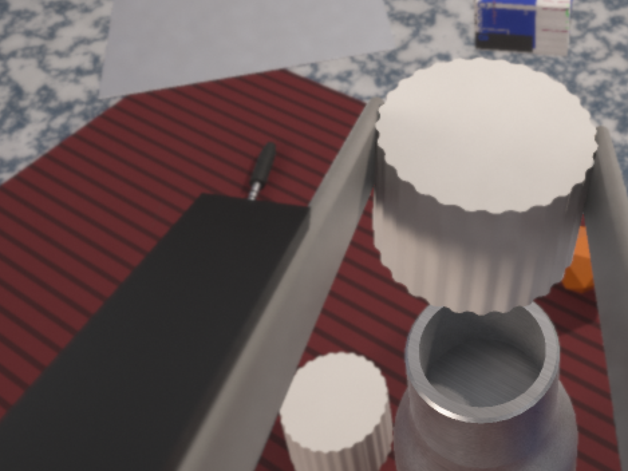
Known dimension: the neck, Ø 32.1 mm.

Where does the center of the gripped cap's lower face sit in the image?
(474, 227)

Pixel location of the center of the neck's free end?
(482, 347)

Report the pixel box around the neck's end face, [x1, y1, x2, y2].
[408, 286, 556, 417]

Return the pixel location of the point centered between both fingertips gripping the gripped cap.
(484, 152)

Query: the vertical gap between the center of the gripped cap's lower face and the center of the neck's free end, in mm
36.9 mm

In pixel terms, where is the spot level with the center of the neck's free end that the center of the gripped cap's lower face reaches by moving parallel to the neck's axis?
(479, 348)

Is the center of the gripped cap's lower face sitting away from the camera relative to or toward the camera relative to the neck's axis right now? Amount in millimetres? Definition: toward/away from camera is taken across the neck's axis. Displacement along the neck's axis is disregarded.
Toward, 0.3 mm

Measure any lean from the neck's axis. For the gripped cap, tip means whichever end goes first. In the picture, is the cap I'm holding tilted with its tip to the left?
Yes

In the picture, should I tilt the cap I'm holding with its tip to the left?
No
